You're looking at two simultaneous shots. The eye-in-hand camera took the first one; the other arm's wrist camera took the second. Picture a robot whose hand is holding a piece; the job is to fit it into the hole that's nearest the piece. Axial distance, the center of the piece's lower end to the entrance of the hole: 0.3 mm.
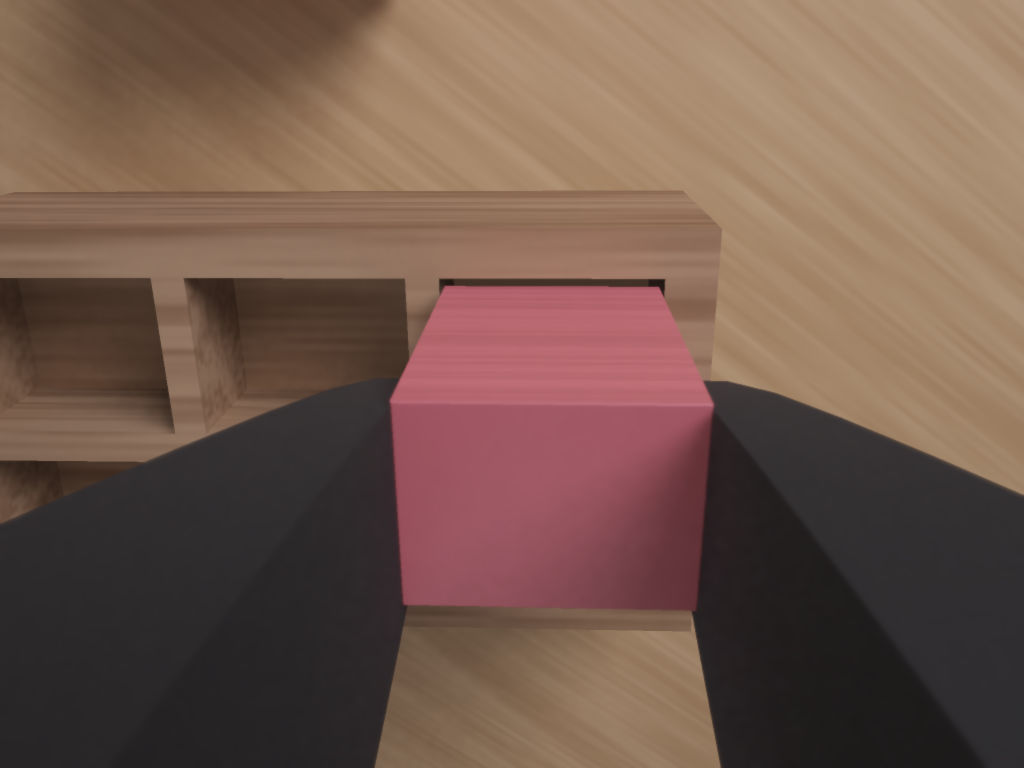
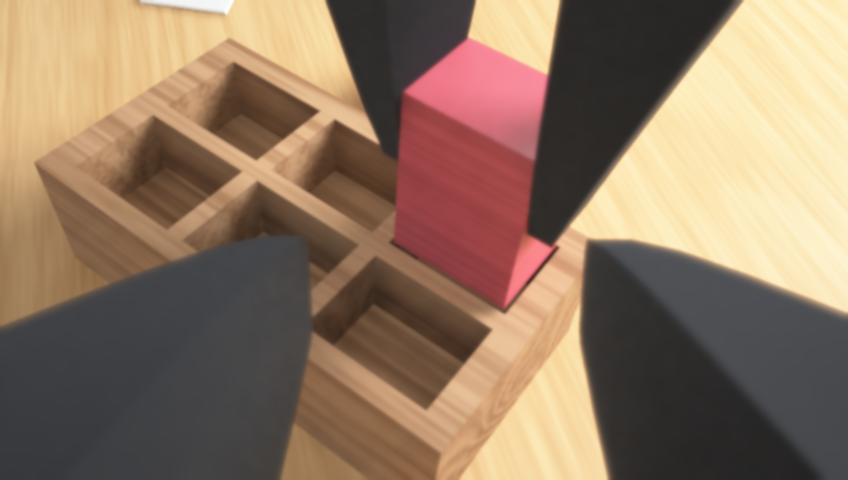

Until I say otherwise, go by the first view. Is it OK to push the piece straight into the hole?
Yes. It's lined up and straight, so push it straight in.
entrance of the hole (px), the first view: (550, 360)
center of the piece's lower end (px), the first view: (550, 362)
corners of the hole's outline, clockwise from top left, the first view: (438, 278), (665, 278), (656, 438), (444, 436)
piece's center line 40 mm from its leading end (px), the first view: (549, 474)
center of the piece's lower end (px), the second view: (474, 244)
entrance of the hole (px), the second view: (474, 244)
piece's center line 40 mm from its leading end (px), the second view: (496, 126)
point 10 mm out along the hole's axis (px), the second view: (480, 219)
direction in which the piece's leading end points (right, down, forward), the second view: [-0.05, 0.64, 0.77]
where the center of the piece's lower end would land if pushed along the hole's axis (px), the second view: (474, 245)
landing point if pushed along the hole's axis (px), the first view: (550, 361)
